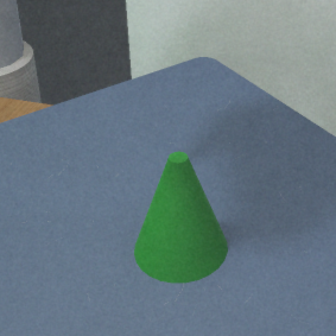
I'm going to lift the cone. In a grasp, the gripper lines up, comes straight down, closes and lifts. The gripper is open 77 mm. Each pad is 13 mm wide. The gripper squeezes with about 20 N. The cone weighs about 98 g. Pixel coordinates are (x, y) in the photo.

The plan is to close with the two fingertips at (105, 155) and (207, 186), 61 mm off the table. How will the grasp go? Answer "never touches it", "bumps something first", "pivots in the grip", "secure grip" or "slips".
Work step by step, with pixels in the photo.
Way in: clear.
The fingers overlap it by 18 mm from their tips.
Width at the pads: 24 mm
Once gripped, the pads press on it about 20° from head-on.
Weight: about 98 g
Center of mass: (180, 222), 2 mm horizontally from the middle of where it's gripped
The pads can hold that.
Answer: secure grip
